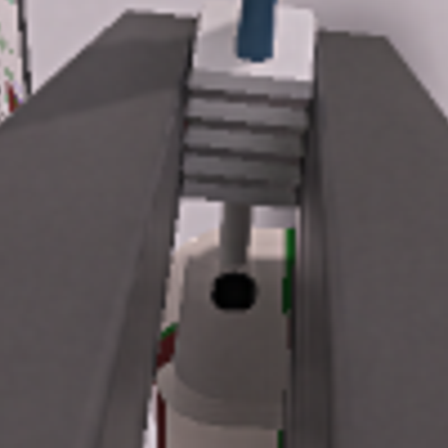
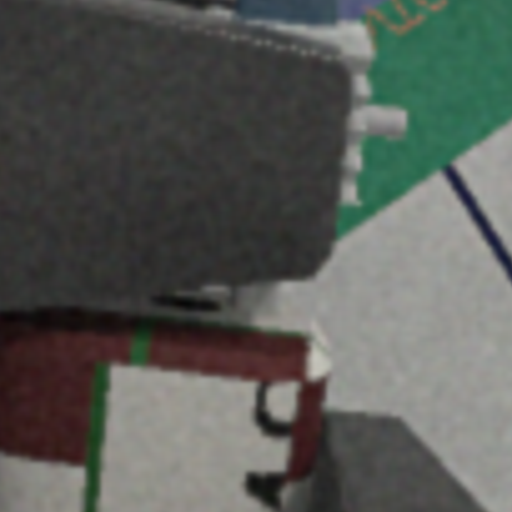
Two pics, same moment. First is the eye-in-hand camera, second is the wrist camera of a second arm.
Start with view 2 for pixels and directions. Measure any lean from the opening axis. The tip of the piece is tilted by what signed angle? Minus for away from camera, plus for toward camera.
-3°
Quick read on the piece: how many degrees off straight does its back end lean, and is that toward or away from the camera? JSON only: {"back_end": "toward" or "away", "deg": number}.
{"back_end": "toward", "deg": 3}
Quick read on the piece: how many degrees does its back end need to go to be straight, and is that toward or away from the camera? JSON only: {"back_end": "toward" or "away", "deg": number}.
{"back_end": "away", "deg": 3}
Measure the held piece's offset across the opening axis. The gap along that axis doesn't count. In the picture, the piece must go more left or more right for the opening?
More left
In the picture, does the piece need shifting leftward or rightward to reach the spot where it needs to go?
It needs shifting leftward.
